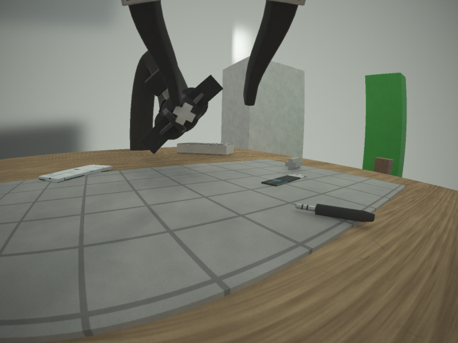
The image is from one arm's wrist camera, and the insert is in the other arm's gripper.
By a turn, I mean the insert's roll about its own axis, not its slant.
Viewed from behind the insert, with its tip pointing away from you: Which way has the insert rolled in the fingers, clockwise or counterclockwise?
clockwise
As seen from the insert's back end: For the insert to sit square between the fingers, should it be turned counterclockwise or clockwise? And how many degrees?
counterclockwise, 20°
